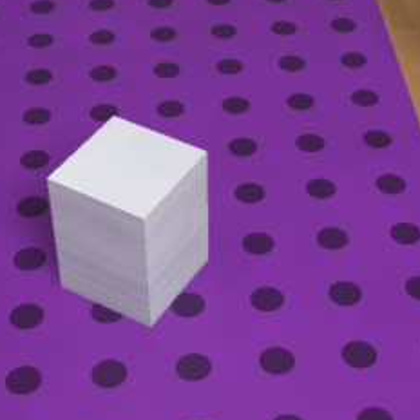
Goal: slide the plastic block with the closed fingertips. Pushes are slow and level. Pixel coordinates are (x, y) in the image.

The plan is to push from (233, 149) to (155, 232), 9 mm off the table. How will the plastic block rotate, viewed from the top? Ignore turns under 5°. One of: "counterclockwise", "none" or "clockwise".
none
